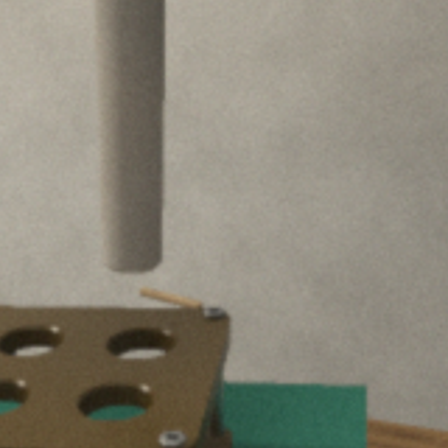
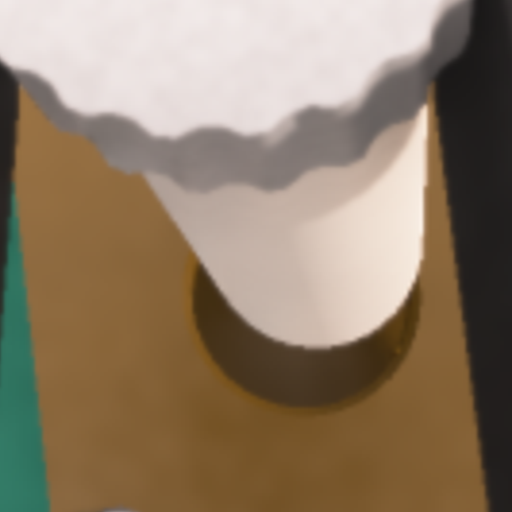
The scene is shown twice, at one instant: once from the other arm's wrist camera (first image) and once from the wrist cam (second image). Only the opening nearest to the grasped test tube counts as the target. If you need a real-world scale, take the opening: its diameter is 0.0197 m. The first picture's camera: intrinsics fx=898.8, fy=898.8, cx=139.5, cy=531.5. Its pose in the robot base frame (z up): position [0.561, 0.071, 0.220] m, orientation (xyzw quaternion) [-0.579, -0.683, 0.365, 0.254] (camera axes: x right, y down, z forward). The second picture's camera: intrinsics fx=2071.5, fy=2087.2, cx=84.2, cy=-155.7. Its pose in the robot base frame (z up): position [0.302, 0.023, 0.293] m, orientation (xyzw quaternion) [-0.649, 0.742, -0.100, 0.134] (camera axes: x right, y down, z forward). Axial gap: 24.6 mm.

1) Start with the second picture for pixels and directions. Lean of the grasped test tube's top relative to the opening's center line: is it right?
No
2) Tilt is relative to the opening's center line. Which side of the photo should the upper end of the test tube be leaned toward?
The right.
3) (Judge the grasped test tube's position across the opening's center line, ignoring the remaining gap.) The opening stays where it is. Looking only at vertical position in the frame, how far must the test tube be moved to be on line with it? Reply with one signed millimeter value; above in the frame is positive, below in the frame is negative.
-1.2 mm
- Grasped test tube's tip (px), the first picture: (132, 262)
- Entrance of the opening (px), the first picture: (141, 342)
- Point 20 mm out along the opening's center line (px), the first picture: (136, 276)
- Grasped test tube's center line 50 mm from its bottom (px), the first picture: (130, 62)
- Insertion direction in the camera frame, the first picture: [0.07, 0.79, 0.60]
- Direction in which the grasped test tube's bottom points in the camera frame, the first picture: [0.00, 0.78, 0.63]
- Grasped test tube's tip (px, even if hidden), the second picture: (314, 239)
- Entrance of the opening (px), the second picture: (301, 292)
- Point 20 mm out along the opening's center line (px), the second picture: (308, 262)
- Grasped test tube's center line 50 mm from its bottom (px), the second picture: (276, 104)
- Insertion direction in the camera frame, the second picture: [0.07, 0.32, 0.94]
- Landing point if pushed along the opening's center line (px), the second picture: (304, 279)
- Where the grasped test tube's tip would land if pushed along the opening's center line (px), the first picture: (139, 344)
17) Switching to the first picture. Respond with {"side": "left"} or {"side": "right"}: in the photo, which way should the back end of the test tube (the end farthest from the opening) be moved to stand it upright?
{"side": "left"}
